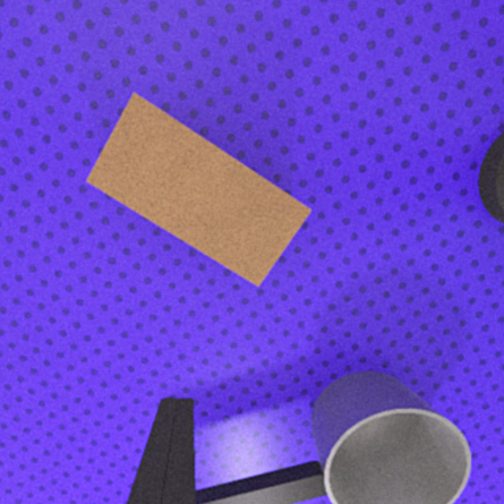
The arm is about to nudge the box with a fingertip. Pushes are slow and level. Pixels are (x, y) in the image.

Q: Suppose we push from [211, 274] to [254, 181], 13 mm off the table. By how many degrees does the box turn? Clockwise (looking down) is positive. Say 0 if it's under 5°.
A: -44
